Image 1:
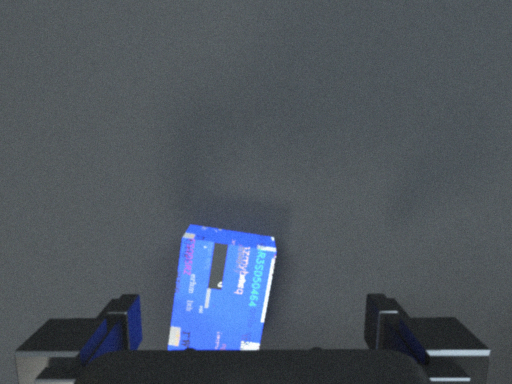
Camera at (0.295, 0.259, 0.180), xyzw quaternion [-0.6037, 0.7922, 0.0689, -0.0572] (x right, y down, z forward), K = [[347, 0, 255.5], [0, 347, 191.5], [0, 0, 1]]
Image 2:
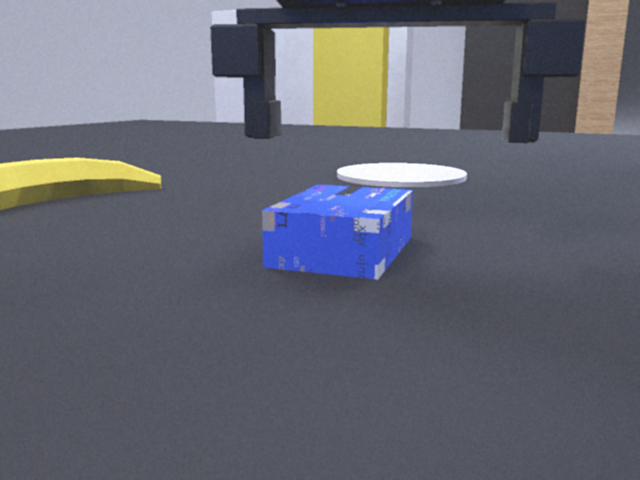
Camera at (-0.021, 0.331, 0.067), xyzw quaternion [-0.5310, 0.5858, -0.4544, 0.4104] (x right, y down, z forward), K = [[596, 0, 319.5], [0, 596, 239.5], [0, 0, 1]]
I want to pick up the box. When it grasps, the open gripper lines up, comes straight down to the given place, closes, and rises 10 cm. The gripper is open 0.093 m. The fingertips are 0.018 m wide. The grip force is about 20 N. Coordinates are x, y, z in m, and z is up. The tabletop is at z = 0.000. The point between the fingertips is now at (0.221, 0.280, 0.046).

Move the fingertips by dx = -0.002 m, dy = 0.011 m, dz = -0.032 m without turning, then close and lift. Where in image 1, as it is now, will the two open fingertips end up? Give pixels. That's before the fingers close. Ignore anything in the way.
(142, 291) and (324, 291)

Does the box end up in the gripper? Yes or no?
Yes

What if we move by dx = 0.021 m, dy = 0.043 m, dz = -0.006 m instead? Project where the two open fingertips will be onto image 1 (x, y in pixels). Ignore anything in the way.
(35, 290) and (252, 289)

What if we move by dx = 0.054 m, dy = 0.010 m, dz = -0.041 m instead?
(113, 184) and (297, 184)
